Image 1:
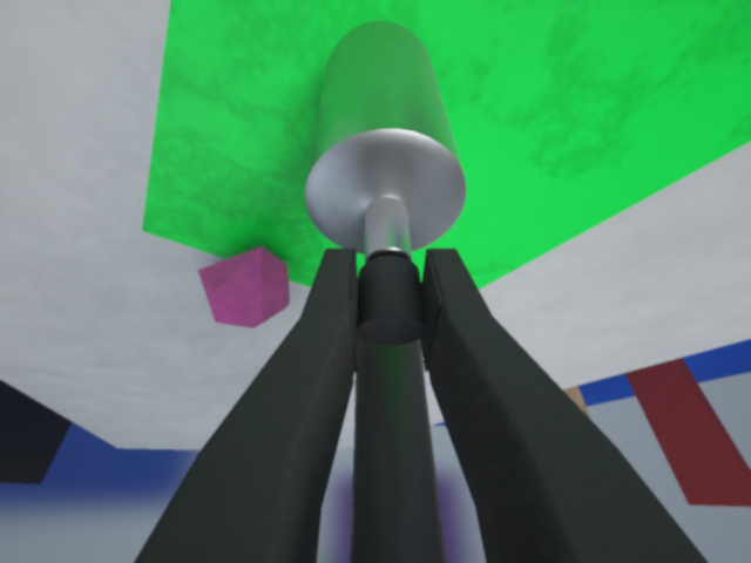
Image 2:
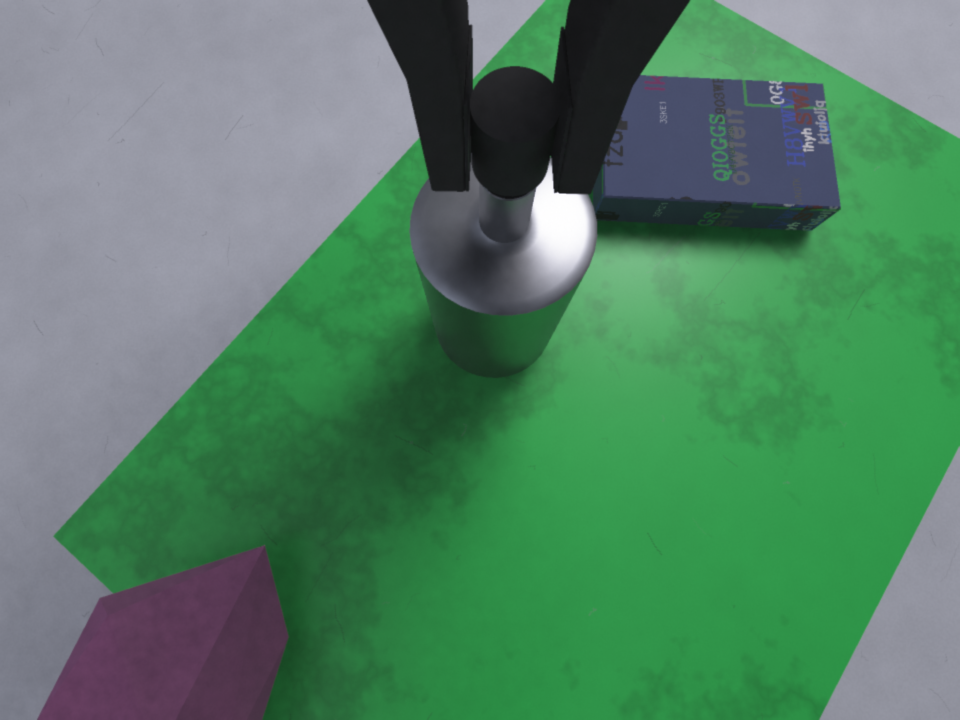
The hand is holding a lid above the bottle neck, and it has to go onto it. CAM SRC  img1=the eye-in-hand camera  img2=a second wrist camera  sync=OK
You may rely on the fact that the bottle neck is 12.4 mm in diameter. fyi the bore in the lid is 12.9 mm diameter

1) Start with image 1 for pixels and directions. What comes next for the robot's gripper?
It's lined up and straight, so slide it straight on.
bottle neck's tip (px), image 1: [388, 264]
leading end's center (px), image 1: [388, 274]
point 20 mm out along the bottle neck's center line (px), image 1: [392, 336]
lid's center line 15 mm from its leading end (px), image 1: [391, 329]
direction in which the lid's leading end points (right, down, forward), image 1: [-0.01, -0.82, 0.57]
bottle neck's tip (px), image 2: [509, 173]
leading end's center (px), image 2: [510, 162]
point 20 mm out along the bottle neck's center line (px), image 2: [516, 100]
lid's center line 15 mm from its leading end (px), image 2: [515, 107]
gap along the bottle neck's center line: 3.4 mm
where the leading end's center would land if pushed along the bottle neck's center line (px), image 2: [508, 173]
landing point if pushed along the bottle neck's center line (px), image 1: [388, 264]
